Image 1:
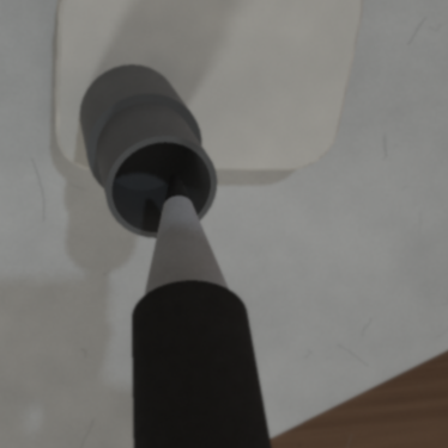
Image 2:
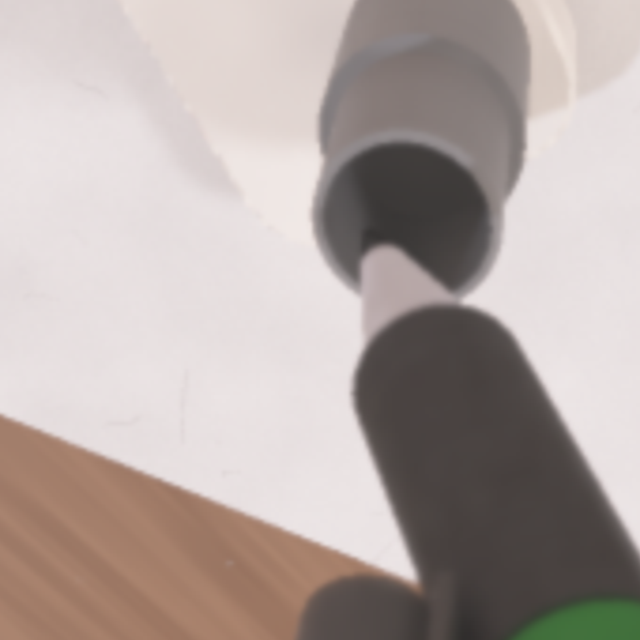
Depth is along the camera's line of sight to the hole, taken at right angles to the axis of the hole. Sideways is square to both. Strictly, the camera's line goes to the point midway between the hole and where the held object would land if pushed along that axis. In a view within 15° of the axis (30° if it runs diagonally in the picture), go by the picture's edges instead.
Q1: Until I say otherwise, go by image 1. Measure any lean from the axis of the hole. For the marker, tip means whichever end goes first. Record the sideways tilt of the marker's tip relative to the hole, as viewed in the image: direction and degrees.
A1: Right, 12°
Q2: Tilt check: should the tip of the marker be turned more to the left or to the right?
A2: left
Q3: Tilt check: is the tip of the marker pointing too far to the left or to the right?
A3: right
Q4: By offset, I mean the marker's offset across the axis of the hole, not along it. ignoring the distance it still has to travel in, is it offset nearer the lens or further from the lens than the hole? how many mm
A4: nearer the lens, 2.3 mm
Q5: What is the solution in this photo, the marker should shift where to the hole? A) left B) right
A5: A
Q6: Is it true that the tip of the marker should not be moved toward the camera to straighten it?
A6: Yes
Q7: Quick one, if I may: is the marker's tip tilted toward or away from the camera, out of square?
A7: Toward
